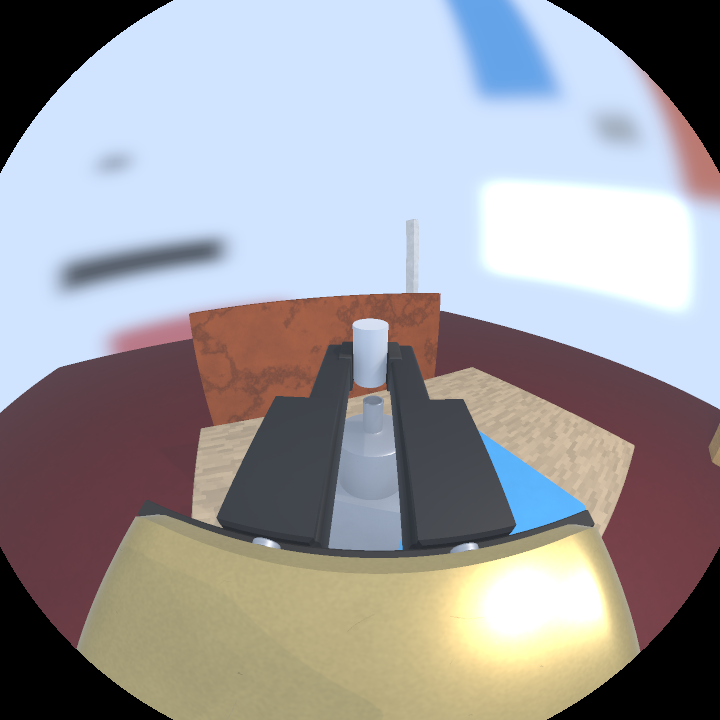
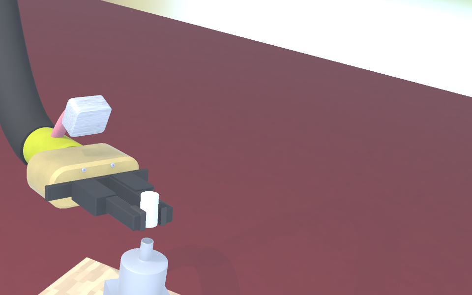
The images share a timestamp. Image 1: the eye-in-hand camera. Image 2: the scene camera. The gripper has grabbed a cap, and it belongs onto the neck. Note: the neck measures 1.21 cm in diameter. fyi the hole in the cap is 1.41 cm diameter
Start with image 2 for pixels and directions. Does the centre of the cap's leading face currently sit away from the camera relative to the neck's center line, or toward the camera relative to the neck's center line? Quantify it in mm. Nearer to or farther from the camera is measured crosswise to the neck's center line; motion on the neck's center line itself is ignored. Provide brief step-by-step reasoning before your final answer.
Image 2: bottom at [148, 224], neck at [147, 240]
Image 1: bottom at [369, 379], neck at [373, 400]
Let g be the gap along the axis, d the offset away from image 2's camera, and s the offset to the right in image 2
s ≈ -1.2 mm
In image 2 it looks 15.8 mm out along the axis: 0.85 g + 0.52 d = 15.8
In image 1 it looks 11.0 mm out along the axis: 0.88 g - 0.39 d + 0.28 s = 11.0
Solving: g = 15.3 mm, d = 5.4 mm
Final answer: 5.4 mm away

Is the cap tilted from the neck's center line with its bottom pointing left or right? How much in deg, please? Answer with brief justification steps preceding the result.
Bottom at [148, 224]
30 mm back along its center line: [149, 195]
If it were straight, that would be at [152, 196]
The difference has a component of 2.6 px left
At about 1.06 px/mm, that's 2.6 / 1.06 = 2.5 mm
Its upper end leans asin(2.5 / 30) = 5° that way, so its bottom points right
Final answer: 5° right

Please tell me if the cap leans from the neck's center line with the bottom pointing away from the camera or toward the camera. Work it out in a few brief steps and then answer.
If it were straight, the cap would be seen about 60° from end-on
It's seen about 66° from end-on
Its upper end leans 66 - 60 = 6° away from the camera, so its bottom points toward the camera
Final answer: toward

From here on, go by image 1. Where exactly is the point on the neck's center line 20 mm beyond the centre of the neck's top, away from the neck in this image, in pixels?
[373, 367]

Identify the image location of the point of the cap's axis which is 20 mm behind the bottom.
[370, 344]

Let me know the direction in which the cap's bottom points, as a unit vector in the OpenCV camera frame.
[0.01, 0.89, 0.46]

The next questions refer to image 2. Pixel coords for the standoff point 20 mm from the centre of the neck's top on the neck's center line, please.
[149, 222]

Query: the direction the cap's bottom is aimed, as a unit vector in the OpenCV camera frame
[-0.08, 0.95, 0.29]

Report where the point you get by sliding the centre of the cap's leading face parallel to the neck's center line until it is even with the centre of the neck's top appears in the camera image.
[146, 237]

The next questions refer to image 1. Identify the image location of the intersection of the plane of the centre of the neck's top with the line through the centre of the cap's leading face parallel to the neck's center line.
[369, 404]

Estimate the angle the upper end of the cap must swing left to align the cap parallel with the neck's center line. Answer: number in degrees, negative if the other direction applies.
0
